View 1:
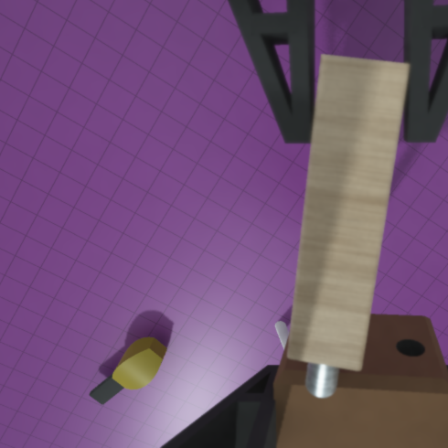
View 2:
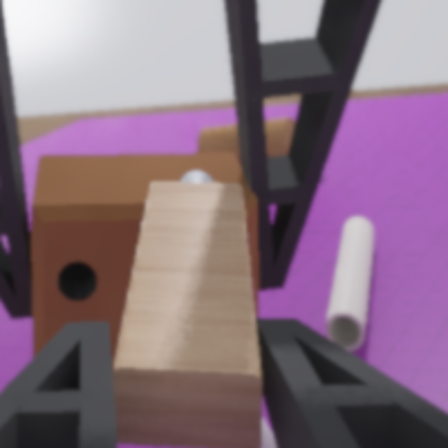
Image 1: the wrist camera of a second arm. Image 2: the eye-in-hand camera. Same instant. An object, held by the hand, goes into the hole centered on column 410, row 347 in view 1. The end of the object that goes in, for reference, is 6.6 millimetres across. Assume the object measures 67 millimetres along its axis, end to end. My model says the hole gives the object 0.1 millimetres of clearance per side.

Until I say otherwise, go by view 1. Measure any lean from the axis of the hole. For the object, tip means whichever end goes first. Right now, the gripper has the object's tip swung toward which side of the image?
Left
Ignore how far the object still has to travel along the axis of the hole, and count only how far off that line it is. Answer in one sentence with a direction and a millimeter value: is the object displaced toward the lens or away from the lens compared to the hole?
It is displaced 16 mm toward the lens.
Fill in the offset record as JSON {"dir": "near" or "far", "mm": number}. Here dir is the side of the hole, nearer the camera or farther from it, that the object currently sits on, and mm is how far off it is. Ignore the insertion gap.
{"dir": "near", "mm": 16}
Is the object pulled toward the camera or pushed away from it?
pulled
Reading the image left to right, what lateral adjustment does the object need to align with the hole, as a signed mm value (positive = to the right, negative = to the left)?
+20 mm
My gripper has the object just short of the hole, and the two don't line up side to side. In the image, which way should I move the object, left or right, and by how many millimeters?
Right, 20 mm
